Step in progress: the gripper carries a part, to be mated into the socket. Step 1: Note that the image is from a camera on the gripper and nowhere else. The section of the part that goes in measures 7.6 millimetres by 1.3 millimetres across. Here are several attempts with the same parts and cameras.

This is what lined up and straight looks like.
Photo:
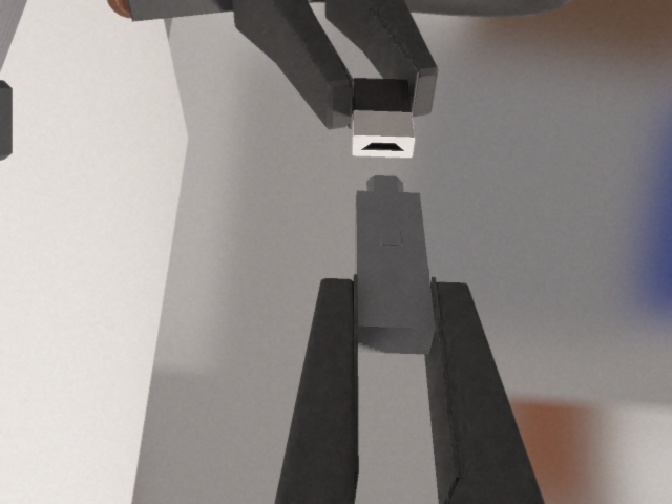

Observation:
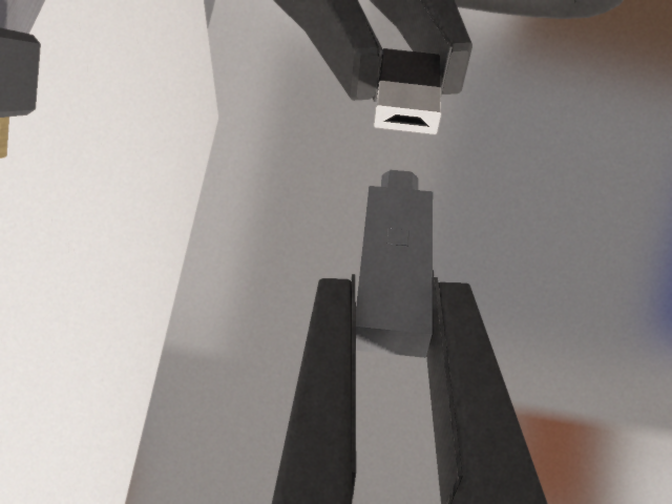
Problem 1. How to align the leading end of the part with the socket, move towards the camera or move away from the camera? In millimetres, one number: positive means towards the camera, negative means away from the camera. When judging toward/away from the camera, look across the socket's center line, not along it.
6
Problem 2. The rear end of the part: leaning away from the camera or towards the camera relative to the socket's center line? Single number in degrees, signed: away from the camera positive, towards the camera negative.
2.5
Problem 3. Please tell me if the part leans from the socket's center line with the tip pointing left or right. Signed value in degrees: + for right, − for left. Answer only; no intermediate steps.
0.2
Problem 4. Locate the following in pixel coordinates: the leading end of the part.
(400, 172)
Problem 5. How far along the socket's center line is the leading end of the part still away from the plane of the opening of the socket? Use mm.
10 mm

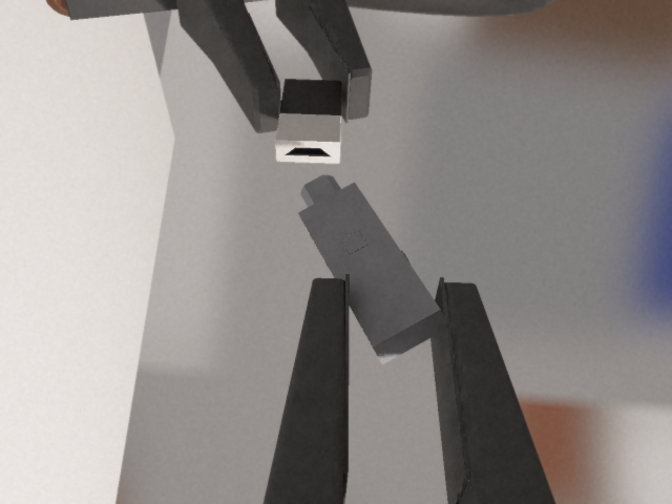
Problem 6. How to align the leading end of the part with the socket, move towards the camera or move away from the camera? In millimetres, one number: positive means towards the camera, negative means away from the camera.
2
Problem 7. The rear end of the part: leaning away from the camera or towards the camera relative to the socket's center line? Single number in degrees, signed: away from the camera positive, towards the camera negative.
0.1
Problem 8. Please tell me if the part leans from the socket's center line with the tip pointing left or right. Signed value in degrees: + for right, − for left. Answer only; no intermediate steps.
-24.9
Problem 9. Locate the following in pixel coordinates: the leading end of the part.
(314, 181)
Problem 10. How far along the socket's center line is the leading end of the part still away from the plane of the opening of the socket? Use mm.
6 mm

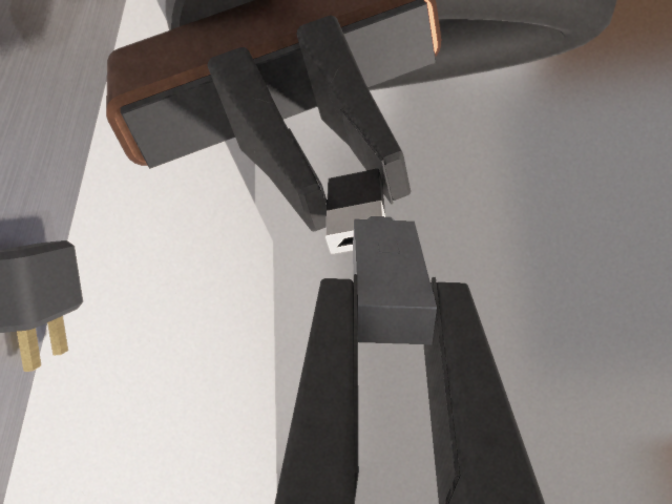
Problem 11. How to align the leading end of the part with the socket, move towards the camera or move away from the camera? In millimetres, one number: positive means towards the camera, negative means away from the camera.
-6
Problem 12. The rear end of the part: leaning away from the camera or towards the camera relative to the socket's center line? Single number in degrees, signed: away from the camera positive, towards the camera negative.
-12.1
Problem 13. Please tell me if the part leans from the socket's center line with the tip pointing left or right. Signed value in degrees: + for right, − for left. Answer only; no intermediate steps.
-1.3
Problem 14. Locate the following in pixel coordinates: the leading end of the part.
(380, 218)
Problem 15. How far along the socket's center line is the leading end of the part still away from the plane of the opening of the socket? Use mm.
0 mm

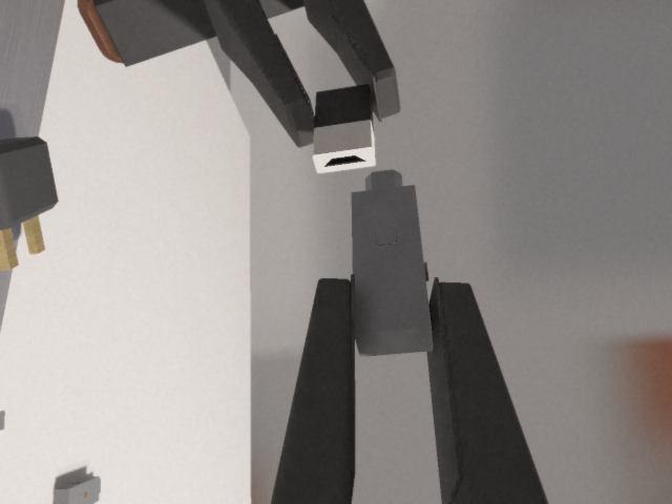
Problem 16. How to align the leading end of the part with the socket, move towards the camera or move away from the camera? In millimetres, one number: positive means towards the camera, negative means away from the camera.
-4
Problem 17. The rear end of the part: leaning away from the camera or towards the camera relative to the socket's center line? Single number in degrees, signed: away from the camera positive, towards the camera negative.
-0.4
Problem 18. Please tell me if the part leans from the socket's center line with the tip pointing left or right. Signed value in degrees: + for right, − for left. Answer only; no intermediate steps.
-0.3
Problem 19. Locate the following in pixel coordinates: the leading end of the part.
(382, 172)
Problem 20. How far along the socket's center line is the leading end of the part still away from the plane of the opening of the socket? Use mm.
9 mm

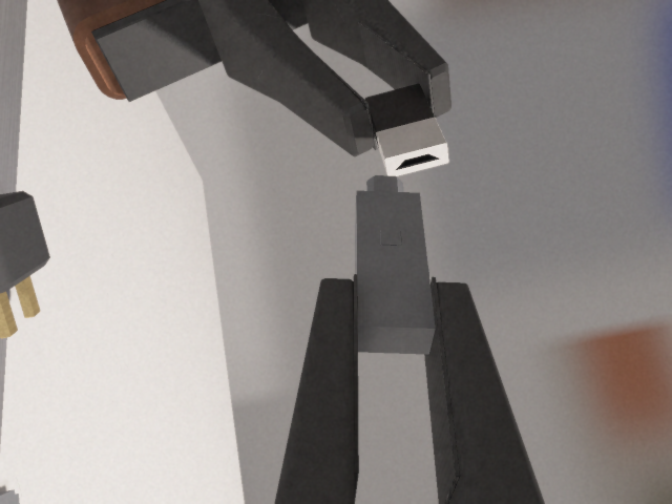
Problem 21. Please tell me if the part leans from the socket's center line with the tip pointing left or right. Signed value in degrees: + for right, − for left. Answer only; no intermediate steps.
9.0
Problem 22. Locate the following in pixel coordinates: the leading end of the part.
(385, 177)
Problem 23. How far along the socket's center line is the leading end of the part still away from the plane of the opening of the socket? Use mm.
3 mm

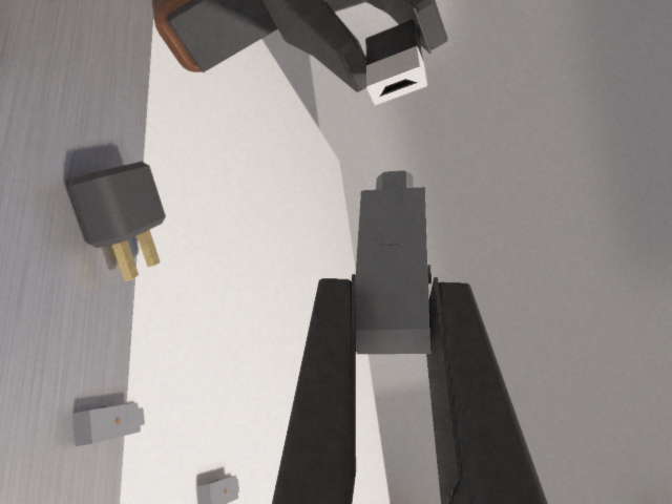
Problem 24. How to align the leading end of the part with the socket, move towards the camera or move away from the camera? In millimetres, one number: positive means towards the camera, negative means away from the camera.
2
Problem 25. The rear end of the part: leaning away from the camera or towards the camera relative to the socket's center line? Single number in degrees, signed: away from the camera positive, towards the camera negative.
2.0
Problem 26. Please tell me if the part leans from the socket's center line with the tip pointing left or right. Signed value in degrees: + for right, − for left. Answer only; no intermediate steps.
3.4
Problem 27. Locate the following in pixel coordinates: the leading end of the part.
(394, 173)
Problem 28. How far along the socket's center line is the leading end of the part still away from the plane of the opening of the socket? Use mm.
29 mm

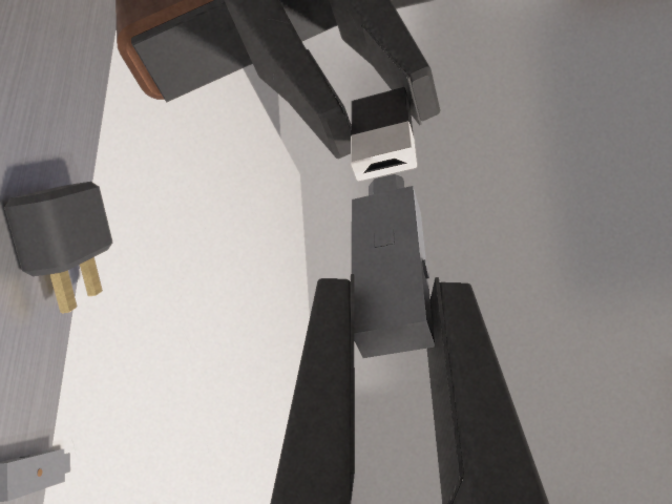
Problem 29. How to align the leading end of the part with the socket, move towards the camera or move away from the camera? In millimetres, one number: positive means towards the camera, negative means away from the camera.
0
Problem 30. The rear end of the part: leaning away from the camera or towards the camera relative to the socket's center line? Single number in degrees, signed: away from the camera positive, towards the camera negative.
0.1
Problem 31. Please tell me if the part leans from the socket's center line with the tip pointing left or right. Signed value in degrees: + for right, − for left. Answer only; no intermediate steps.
0.1
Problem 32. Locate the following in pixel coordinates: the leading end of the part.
(385, 178)
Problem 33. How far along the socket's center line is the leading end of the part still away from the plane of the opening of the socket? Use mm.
4 mm
